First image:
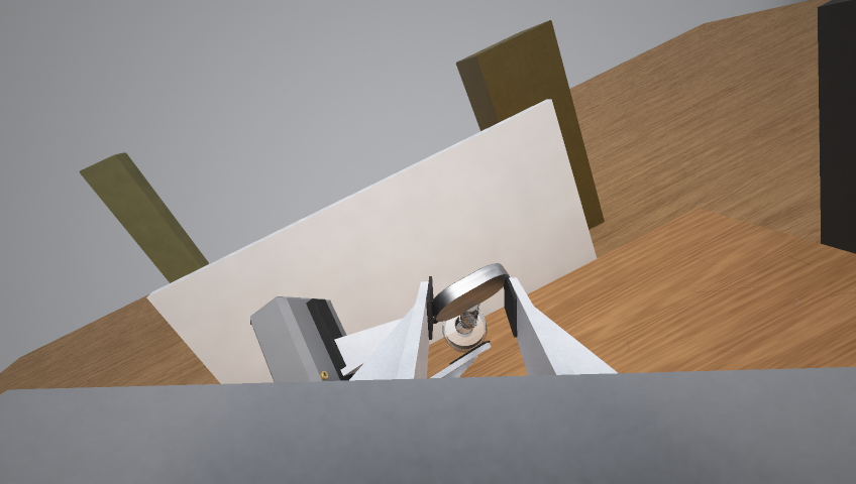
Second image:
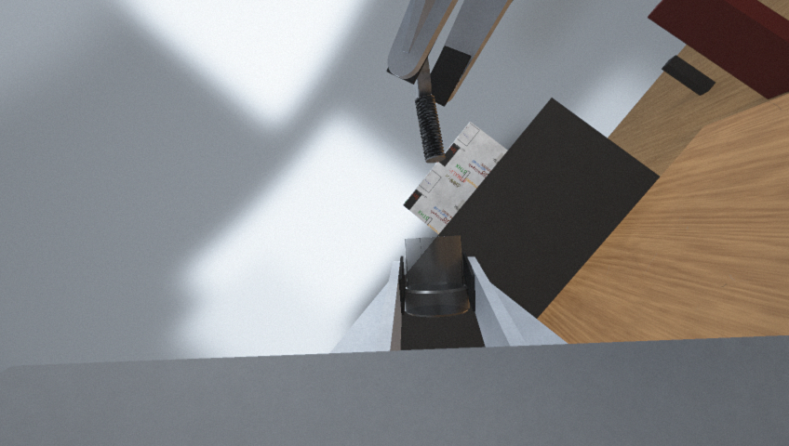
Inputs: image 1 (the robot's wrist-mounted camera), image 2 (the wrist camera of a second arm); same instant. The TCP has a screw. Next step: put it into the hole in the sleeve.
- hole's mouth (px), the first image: [464, 324]
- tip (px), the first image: [468, 320]
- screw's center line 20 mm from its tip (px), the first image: [469, 305]
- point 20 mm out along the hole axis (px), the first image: [464, 317]
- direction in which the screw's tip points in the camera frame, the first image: [0.08, 0.45, 0.89]
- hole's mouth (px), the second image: [432, 237]
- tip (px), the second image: [435, 160]
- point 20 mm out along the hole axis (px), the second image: [428, 183]
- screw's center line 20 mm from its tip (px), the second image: [426, 109]
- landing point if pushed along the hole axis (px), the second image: [440, 236]
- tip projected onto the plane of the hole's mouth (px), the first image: [468, 329]

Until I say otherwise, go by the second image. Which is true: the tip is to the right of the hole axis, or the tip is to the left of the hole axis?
right

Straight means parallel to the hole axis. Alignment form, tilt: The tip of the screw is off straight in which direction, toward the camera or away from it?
The tip is off straight by 4° toward the camera.

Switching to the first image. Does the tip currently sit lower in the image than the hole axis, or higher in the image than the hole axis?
lower

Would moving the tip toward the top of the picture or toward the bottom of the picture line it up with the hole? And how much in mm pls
3 mm up
